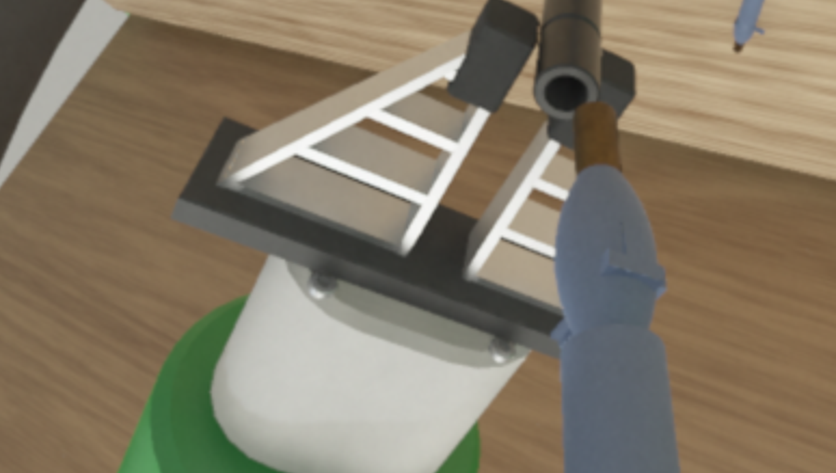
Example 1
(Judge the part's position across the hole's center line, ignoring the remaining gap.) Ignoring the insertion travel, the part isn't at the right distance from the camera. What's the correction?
Move it farther from the camera.

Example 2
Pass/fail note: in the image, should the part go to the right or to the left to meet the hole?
To the left

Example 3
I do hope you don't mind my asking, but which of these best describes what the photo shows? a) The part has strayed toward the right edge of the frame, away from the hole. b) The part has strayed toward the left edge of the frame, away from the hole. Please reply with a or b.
a

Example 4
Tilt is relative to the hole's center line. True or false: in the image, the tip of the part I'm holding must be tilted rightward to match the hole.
True

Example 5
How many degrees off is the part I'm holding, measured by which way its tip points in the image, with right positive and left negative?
-5°

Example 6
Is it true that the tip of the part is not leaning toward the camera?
No

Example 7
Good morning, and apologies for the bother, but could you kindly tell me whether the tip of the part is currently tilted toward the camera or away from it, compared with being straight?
Toward

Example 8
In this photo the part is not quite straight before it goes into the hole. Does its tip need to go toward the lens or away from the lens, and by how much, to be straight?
Away from the lens, 7°
